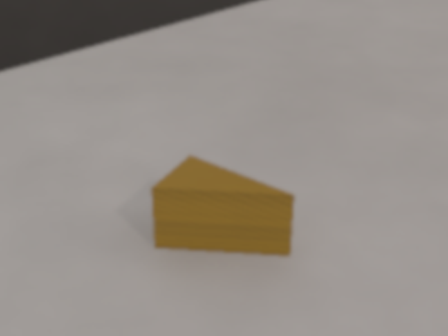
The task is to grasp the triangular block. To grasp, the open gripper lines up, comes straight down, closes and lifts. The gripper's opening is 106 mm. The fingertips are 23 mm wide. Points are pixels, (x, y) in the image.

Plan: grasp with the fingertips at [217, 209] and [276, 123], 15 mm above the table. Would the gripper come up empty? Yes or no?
Yes
